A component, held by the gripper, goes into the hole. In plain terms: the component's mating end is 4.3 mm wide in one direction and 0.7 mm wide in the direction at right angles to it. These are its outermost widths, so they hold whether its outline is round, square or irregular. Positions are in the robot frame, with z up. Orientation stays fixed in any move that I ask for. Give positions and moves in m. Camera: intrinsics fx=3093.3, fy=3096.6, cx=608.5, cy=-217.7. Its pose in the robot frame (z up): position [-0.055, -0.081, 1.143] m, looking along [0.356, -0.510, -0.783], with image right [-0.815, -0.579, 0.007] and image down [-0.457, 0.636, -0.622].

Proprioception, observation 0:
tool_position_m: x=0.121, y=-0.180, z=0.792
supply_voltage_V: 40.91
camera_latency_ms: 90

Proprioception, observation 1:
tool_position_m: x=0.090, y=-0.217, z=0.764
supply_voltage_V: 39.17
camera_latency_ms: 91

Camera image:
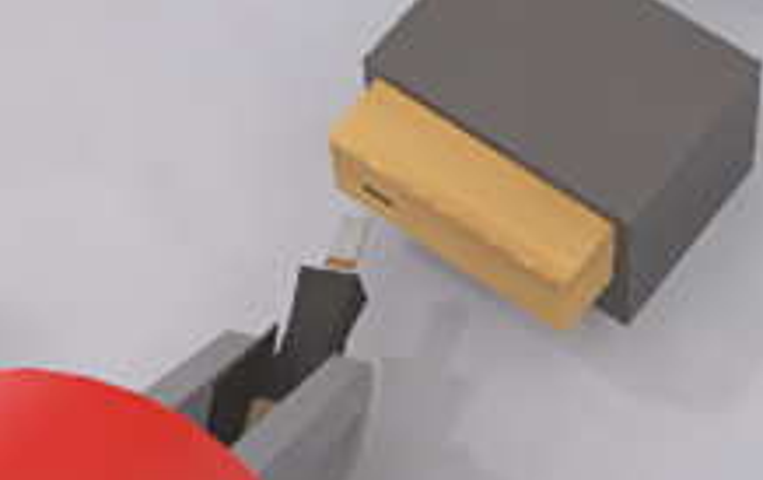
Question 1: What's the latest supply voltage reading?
39.17 V
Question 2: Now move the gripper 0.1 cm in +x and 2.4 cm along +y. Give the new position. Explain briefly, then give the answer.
Now at x=0.090, y=-0.217, z=0.764
Move by x=0.001, y=0.024, z=0.000
x: 0.090 + 0.001 = 0.091
y: -0.217 + 0.024 = -0.193
z: 0.764 + 0.000 = 0.764
Answer: x=0.091, y=-0.193, z=0.764
